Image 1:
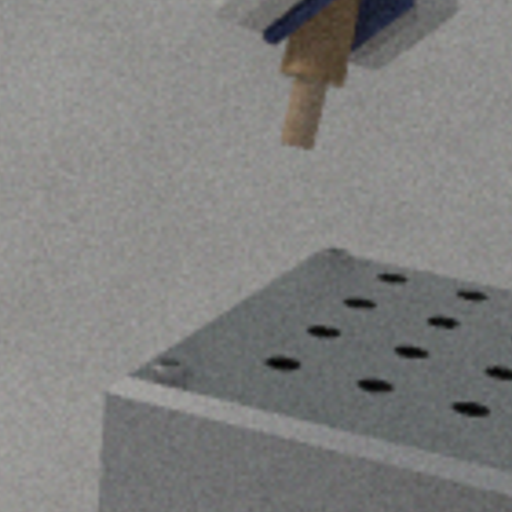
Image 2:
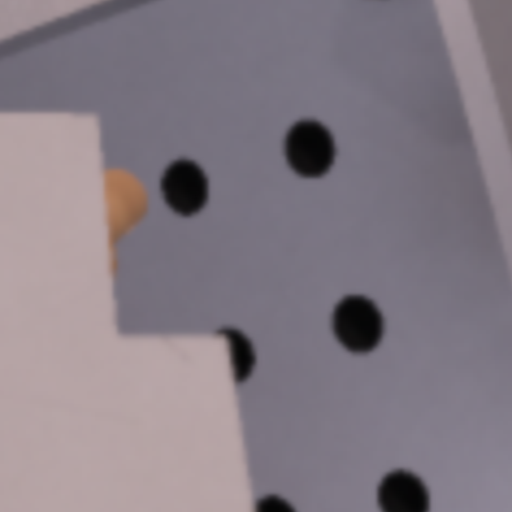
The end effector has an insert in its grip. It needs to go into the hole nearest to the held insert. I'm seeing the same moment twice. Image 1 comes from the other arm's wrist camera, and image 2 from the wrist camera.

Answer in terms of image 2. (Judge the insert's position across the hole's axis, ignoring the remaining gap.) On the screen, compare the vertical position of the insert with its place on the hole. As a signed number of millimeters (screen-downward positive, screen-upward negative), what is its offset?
+0.7 mm
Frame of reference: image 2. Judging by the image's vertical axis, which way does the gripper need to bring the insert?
Up
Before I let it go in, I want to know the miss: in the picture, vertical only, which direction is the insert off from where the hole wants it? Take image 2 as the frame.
Down
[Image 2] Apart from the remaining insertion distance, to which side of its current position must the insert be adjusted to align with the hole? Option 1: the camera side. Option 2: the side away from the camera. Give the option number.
2
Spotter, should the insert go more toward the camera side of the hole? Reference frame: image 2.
No
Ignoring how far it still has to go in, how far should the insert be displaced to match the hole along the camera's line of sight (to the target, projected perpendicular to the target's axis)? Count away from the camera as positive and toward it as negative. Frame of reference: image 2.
+1.5 mm
